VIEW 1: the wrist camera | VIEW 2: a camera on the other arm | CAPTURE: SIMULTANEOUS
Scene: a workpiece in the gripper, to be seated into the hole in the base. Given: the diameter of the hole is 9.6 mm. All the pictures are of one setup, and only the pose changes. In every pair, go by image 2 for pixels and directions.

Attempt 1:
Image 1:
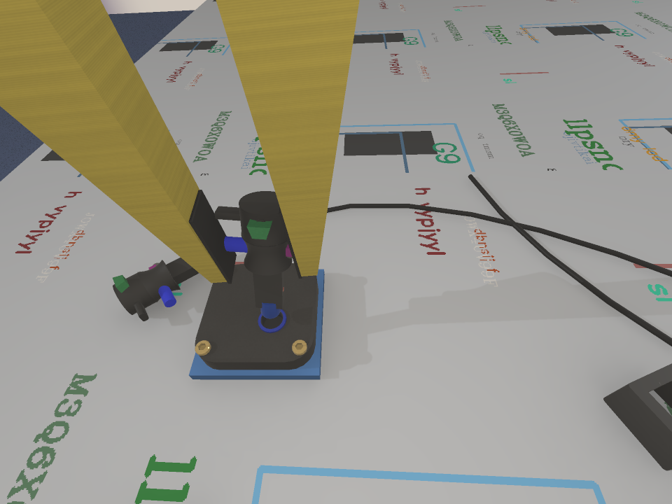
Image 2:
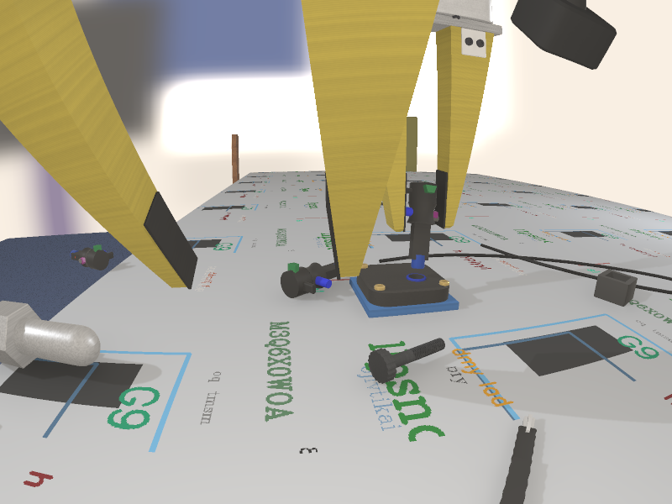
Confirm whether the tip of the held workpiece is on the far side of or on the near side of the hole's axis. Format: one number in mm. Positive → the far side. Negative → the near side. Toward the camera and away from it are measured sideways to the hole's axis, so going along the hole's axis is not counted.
0
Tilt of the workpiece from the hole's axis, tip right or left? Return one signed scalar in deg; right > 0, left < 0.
-1
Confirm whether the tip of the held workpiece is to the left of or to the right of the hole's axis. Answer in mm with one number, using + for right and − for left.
0

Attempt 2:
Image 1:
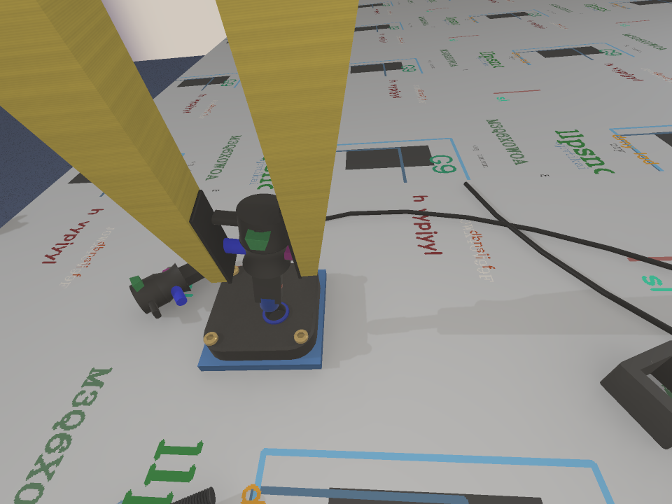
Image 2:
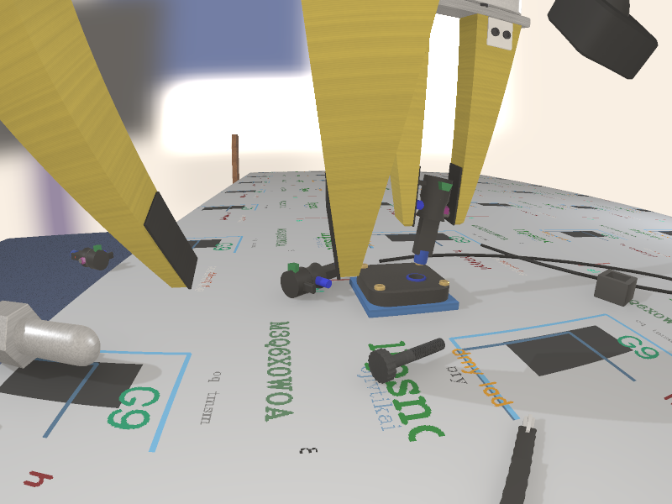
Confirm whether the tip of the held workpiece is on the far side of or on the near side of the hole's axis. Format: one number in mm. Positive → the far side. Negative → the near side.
-4
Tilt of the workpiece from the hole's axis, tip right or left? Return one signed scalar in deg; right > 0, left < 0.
-9
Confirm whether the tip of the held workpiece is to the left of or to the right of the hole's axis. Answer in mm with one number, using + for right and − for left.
+2

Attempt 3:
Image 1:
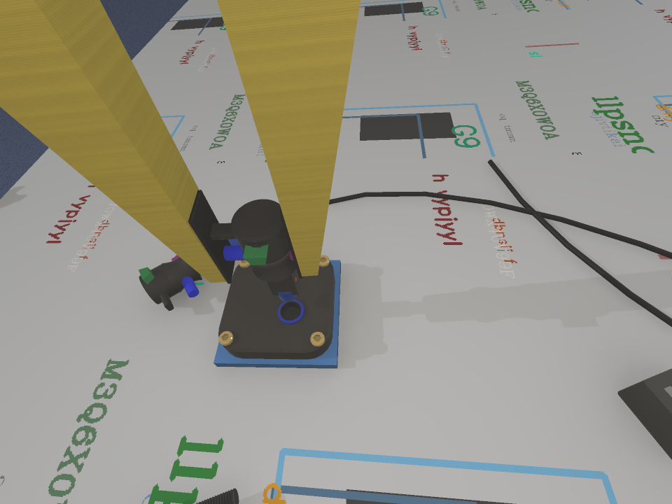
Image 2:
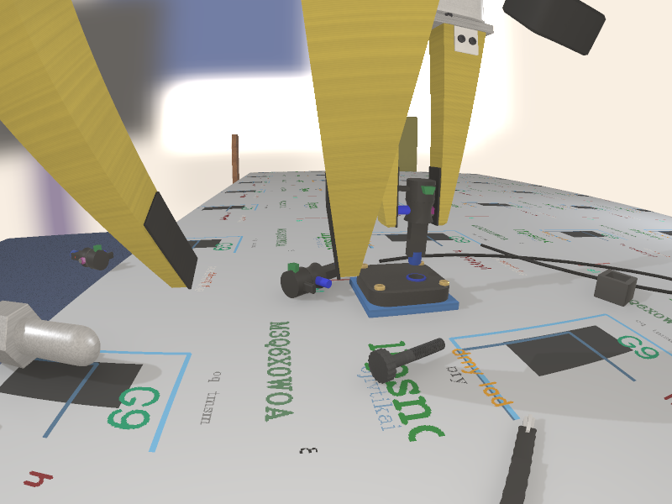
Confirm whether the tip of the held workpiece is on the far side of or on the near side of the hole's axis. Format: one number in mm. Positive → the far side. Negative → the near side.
+4
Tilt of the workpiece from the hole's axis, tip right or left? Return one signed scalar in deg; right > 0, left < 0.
-2
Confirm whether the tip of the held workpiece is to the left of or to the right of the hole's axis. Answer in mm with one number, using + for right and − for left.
-2
